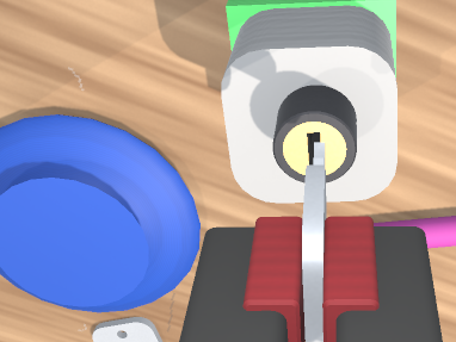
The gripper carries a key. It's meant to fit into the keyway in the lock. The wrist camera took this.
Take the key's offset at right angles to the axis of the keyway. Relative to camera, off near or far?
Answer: Near

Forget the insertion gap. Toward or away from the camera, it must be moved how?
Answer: Away from the camera

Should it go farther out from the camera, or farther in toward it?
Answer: Farther out from the camera, 7 mm.

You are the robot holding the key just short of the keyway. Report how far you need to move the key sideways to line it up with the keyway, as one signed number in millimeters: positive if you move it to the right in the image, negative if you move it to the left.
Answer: -1 mm

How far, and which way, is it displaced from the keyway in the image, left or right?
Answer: 1 mm right

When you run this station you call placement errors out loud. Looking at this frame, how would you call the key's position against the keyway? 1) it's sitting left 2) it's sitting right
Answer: 2
